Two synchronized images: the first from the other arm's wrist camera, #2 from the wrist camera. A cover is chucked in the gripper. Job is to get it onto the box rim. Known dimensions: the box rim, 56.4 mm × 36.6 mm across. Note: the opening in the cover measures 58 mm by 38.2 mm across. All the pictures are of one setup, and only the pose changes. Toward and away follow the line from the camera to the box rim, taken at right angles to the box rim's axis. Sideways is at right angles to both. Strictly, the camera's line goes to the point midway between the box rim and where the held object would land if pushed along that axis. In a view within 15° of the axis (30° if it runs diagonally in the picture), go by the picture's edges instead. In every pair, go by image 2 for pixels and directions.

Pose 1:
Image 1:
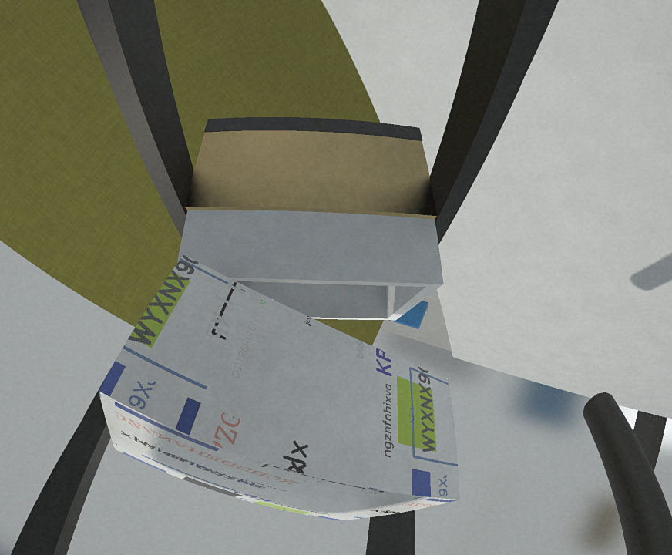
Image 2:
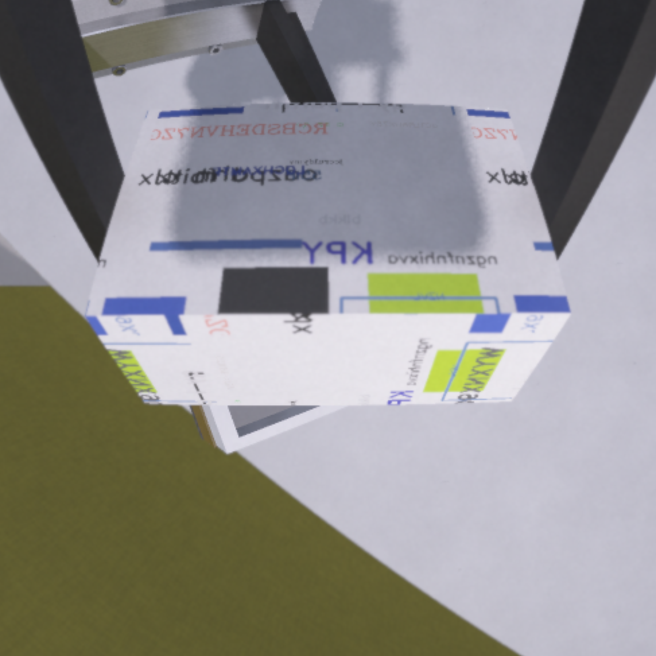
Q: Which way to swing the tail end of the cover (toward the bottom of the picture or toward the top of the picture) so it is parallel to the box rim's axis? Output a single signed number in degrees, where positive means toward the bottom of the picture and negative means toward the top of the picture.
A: 30.0

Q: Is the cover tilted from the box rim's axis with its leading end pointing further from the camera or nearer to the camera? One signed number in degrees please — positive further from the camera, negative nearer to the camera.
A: 7.7

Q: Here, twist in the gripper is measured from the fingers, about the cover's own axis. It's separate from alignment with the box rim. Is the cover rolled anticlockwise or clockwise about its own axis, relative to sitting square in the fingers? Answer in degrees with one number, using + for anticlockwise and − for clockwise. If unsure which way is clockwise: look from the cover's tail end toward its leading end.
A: 0.0

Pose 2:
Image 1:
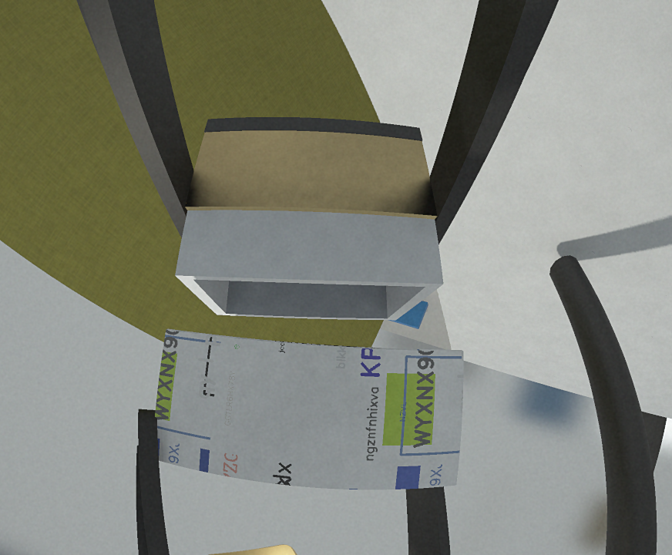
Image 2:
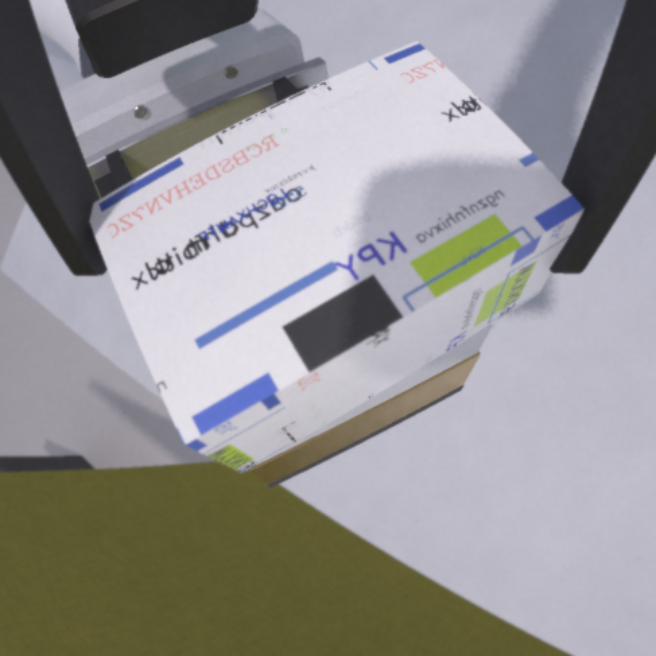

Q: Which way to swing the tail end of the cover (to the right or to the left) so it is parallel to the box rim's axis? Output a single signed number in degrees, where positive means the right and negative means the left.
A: 3.0

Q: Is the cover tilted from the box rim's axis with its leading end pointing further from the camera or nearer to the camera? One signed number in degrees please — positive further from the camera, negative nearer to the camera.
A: 1.1

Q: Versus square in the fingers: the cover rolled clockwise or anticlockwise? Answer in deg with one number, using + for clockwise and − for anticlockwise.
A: -29.7

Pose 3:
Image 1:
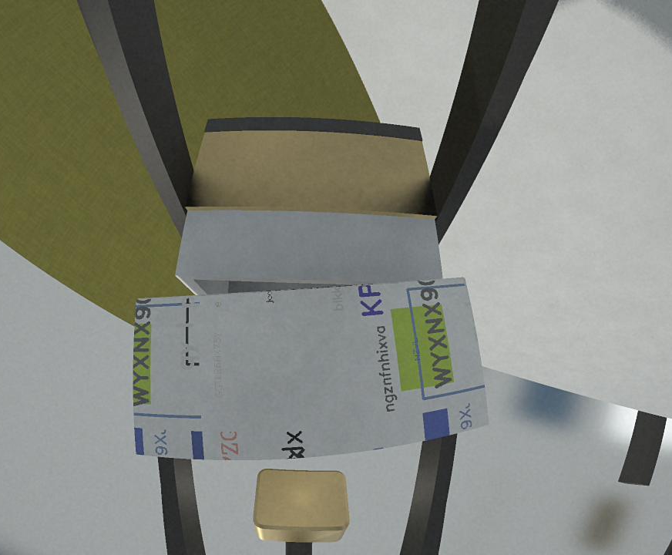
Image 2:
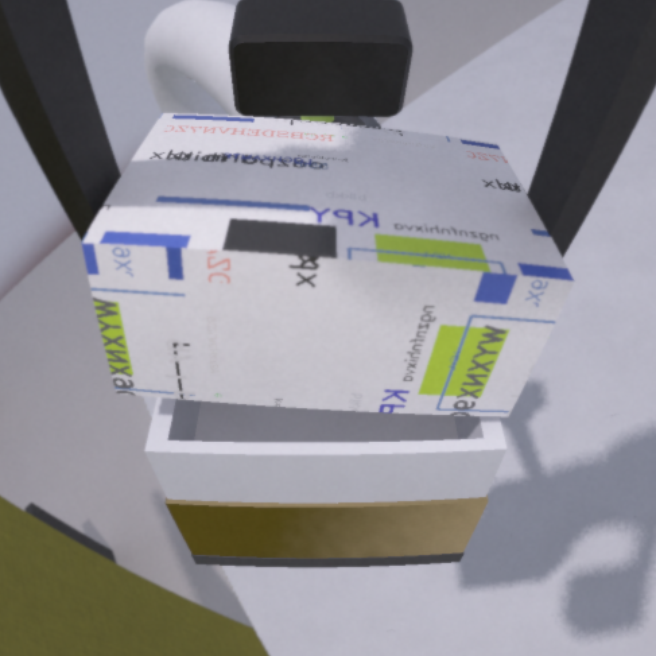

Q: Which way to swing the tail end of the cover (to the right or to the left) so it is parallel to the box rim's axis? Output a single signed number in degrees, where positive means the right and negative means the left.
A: -5.9

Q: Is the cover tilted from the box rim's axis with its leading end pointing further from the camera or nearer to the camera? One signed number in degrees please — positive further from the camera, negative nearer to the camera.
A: -1.0

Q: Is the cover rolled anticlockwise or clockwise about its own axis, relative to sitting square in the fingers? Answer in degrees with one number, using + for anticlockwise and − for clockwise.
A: 0.1

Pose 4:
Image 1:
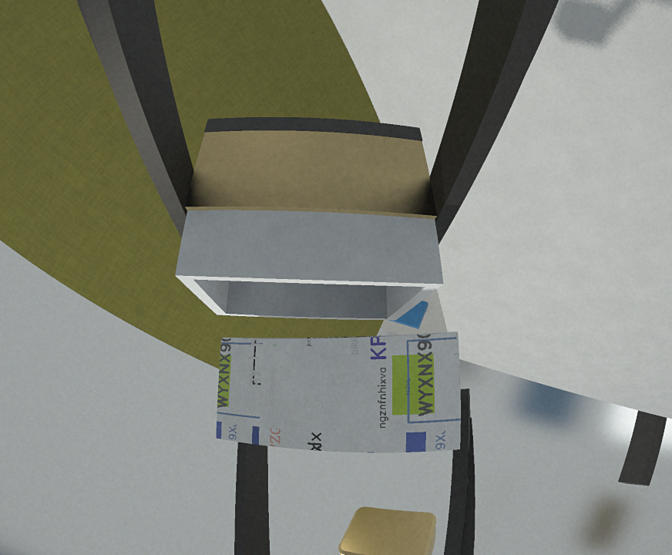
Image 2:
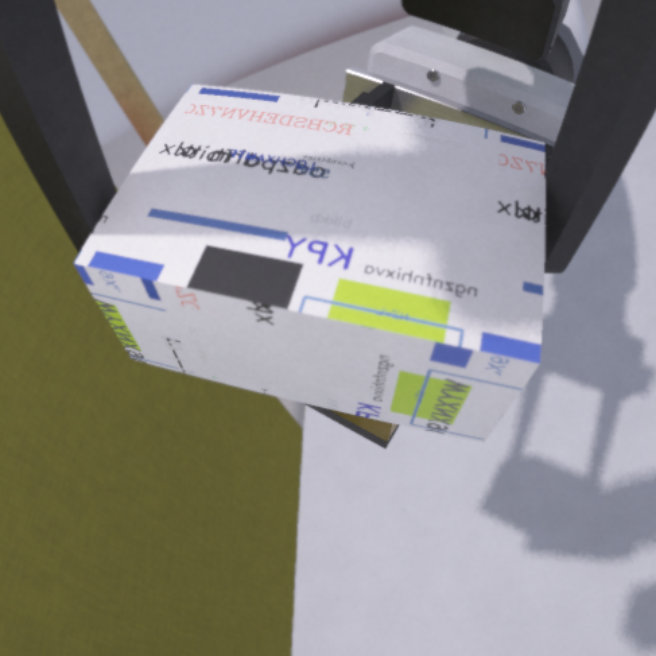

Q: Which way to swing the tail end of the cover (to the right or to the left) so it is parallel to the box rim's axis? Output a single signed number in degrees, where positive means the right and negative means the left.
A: 0.2

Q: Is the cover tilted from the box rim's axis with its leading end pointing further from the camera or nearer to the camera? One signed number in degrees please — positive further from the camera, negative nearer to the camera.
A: -0.1

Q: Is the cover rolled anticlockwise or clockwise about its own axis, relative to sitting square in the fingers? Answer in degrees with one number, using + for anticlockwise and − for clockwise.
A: -14.7
